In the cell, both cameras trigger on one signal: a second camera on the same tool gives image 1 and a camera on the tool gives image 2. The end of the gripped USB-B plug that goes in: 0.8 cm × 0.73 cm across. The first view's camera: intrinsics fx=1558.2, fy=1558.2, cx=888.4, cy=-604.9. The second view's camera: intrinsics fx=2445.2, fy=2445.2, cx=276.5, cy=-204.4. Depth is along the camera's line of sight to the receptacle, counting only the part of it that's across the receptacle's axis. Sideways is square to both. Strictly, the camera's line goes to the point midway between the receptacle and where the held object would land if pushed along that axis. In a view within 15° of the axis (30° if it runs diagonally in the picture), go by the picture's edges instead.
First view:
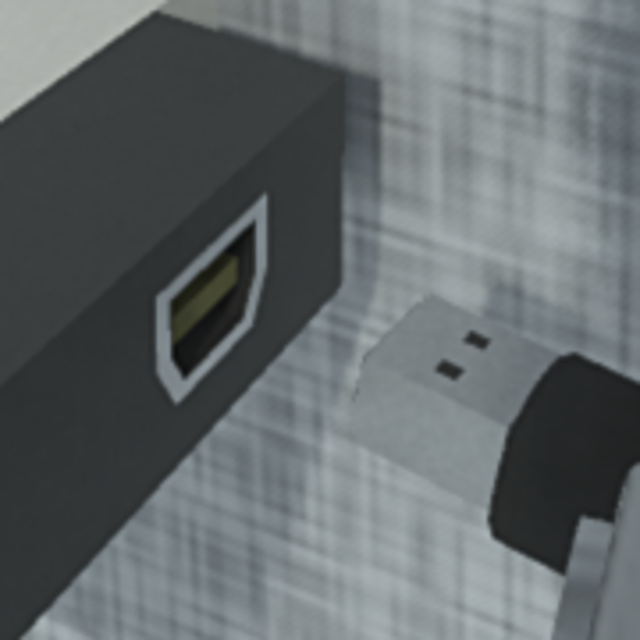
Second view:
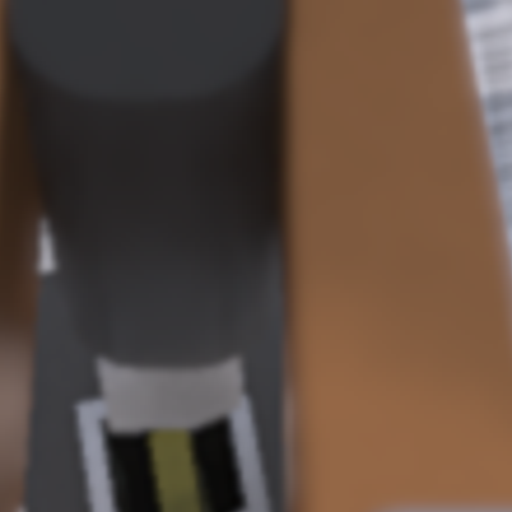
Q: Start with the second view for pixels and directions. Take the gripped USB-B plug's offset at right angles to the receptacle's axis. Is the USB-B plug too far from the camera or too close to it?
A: Too far from the camera, by 1.5 mm.
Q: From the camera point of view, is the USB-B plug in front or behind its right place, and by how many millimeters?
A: Behind, 1.5 mm
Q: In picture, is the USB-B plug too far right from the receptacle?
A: Yes
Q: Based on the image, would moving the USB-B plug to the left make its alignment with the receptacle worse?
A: No
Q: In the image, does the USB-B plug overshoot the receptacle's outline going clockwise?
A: Yes.
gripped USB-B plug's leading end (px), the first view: (385, 369)
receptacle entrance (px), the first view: (214, 303)
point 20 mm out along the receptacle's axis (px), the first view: (449, 397)
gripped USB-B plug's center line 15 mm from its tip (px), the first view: (567, 459)
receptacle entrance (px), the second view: (174, 473)
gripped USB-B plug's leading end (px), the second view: (176, 361)
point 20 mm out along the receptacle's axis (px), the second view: (130, 359)
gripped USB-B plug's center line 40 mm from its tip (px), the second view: (149, 29)
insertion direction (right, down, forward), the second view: [0.08, 0.54, 0.84]
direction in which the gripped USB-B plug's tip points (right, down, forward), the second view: [-0.01, 0.55, 0.84]
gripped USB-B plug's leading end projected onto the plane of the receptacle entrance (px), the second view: (202, 437)
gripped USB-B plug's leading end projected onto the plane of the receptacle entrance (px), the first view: (232, 308)
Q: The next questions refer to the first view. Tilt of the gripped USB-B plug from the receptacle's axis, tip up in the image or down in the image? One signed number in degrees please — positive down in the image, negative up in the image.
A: -4
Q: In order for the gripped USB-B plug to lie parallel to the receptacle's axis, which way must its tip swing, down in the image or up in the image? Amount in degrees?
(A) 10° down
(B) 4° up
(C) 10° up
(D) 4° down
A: D
